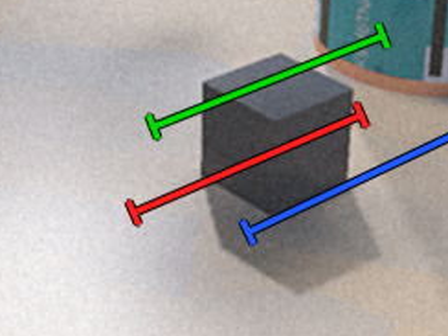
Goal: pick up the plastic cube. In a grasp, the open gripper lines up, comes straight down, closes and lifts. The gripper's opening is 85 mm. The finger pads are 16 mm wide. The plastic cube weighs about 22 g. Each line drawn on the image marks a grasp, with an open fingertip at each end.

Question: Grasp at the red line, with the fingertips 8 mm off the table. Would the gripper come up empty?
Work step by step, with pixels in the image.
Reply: Open fingertips: (133, 212) and (361, 115)
Way in: clear.
The fingers overlap it by 21 mm from their tips.
Width at the pads: 29 mm
Once gripped, the pads press on it head-on.
Weight: about 22 g
Center of mass: (275, 132), 1 mm horizontally from the middle of where it's gripped
The pads can hold that.
Answer: No
